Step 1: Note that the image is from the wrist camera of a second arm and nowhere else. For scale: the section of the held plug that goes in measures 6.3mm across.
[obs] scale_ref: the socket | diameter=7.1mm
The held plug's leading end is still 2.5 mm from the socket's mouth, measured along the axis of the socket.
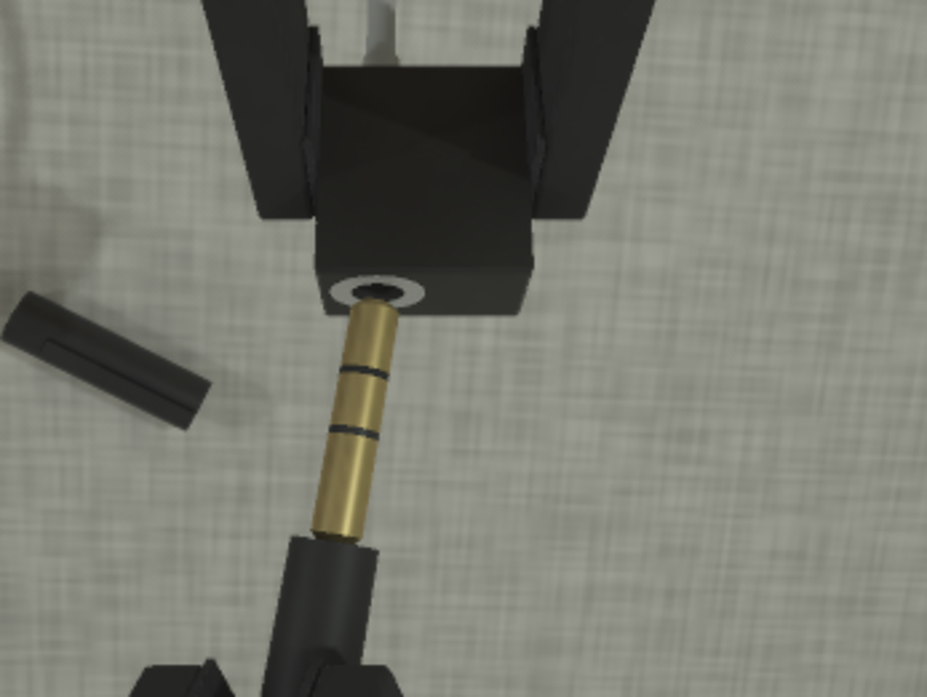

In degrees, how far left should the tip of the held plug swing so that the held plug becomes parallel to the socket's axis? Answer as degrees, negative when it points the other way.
9
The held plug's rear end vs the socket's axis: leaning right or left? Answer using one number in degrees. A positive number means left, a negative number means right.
9
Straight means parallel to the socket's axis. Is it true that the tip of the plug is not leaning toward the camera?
No
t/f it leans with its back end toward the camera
false
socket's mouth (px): [377, 292]
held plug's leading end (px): [376, 303]
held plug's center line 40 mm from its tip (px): [319, 632]
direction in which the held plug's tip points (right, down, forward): [0.15, -0.93, 0.35]
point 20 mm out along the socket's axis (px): [375, 442]
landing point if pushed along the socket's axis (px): [376, 286]
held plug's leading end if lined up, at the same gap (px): [377, 310]
